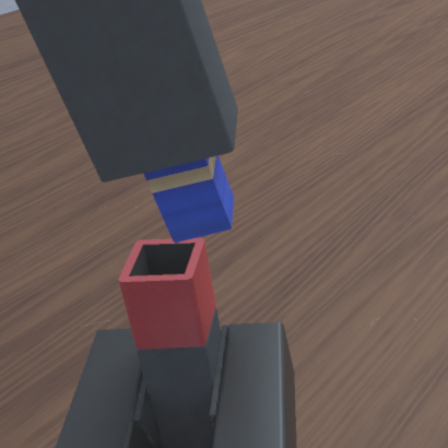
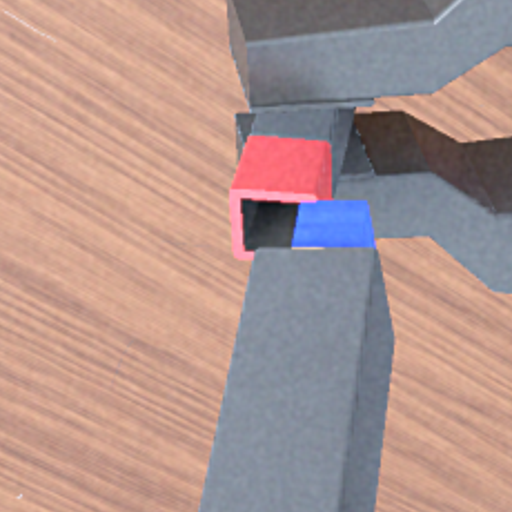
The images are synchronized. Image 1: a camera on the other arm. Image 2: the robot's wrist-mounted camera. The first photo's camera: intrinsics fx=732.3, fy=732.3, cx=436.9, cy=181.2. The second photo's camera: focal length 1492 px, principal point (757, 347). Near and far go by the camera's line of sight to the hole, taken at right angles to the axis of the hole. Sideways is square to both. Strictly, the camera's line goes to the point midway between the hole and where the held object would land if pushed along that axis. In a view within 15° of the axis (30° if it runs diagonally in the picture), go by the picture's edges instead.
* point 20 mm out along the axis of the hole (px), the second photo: (245, 326)
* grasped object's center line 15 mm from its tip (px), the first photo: (163, 116)
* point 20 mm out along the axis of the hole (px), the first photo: (136, 136)
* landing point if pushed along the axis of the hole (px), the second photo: (352, 166)
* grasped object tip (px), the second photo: (339, 223)
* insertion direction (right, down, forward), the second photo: [-0.09, -0.61, 0.78]
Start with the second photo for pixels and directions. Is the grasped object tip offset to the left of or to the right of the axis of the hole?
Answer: right
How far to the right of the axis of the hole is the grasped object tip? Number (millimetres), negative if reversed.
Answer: +6.8
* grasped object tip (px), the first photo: (205, 221)
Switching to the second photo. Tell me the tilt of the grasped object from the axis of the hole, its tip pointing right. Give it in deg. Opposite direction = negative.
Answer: -3
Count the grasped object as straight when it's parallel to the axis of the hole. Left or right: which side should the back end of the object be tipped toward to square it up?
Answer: Left
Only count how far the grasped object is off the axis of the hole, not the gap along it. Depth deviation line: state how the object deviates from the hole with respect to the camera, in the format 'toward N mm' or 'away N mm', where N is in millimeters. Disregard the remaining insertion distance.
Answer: toward 11.4 mm
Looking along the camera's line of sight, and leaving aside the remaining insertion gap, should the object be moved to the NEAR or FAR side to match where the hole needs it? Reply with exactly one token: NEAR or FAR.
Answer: FAR
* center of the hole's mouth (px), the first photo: (163, 258)
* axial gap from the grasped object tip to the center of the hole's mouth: 12.4 mm
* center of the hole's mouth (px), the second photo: (274, 227)
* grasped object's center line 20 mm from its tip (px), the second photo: (317, 357)
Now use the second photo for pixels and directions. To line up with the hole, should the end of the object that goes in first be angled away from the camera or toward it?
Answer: away
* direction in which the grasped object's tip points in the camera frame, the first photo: [0.16, 0.84, 0.52]
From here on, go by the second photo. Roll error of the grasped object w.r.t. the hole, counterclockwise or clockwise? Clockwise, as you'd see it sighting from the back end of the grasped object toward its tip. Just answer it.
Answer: counterclockwise
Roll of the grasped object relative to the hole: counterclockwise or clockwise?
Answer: counterclockwise
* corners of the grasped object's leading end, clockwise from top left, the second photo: (300, 199), (367, 199), (376, 245), (311, 246)
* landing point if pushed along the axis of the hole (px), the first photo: (218, 297)
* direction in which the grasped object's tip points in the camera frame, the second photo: [-0.07, -0.74, 0.66]
